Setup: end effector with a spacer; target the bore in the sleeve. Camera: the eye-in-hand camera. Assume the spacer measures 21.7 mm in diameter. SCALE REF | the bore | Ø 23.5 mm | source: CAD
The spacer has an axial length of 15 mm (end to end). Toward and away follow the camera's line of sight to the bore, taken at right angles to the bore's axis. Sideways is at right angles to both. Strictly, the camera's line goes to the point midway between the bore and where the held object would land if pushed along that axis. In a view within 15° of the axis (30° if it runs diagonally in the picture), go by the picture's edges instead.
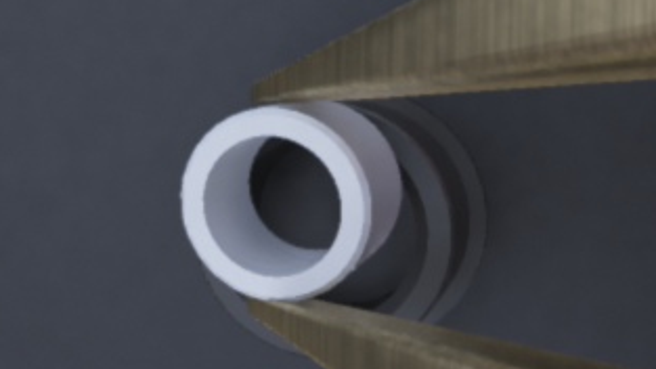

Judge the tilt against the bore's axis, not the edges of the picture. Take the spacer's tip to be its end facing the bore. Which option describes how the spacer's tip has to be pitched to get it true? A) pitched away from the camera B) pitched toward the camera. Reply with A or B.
A
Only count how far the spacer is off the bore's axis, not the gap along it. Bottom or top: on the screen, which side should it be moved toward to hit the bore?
bottom
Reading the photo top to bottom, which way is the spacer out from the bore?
Toward the top
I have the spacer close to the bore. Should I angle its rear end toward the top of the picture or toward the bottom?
Top
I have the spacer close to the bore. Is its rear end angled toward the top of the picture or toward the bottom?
Bottom
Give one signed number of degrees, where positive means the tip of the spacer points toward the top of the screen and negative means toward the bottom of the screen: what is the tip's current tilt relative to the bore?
3
